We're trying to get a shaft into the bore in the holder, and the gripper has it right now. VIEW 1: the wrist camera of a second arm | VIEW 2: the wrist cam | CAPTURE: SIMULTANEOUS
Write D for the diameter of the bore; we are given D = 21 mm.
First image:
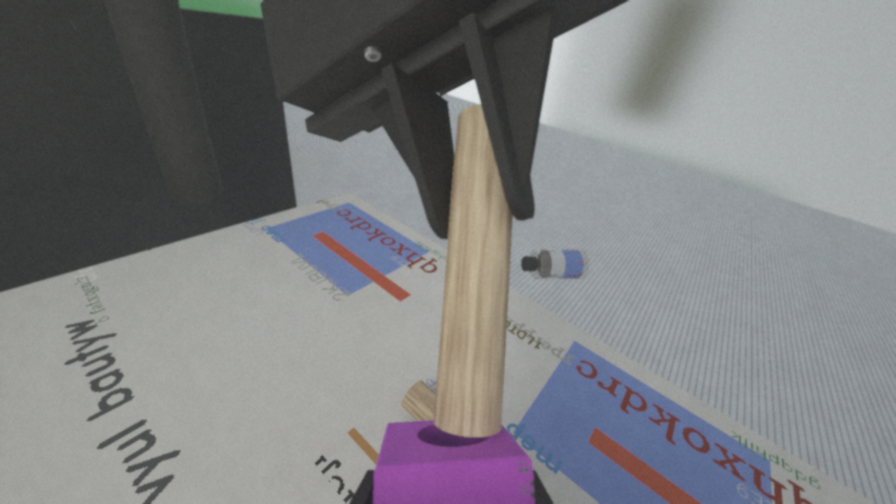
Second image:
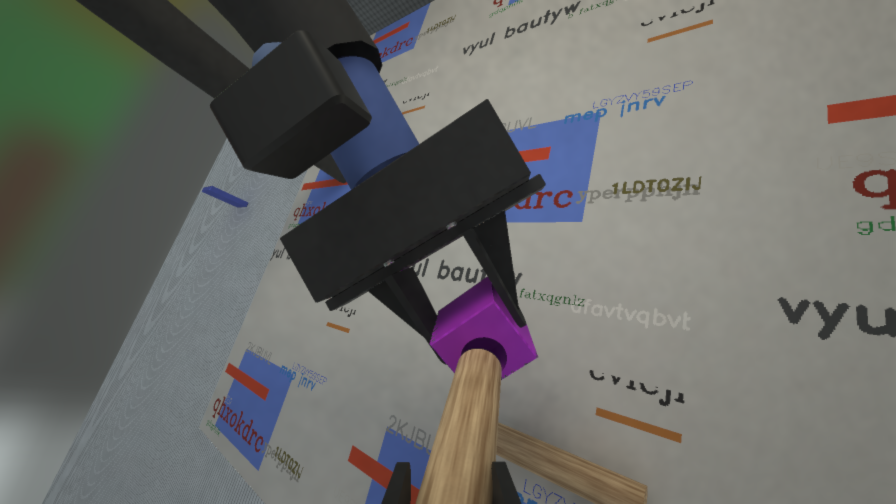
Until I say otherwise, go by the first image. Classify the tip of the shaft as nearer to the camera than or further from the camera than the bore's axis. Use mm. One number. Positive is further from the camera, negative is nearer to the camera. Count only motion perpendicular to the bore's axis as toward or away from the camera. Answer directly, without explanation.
3

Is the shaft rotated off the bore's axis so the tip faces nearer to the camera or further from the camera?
further

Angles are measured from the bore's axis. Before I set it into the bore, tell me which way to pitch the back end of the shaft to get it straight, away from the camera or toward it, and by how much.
Away from the camera by 4°

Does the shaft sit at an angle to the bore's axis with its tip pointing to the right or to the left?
left

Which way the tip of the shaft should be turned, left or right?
It should be turned to the right.
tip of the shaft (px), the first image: [467, 422]
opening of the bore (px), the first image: [454, 432]
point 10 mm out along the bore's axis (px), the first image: [453, 395]
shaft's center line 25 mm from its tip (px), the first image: [473, 335]
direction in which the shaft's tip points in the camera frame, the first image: [-0.08, 0.99, -0.13]
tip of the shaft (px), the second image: [479, 368]
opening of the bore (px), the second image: [483, 358]
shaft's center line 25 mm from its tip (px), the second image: [472, 406]
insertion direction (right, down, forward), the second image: [0.07, -0.24, 0.97]
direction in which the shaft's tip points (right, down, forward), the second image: [0.18, -0.23, 0.96]
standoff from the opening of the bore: 2 mm
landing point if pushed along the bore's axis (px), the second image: [479, 366]
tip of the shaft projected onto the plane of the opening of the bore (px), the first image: [467, 429]

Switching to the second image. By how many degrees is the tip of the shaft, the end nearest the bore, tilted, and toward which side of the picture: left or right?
7° to the right

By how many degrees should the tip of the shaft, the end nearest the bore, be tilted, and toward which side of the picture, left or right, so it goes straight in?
7° to the left
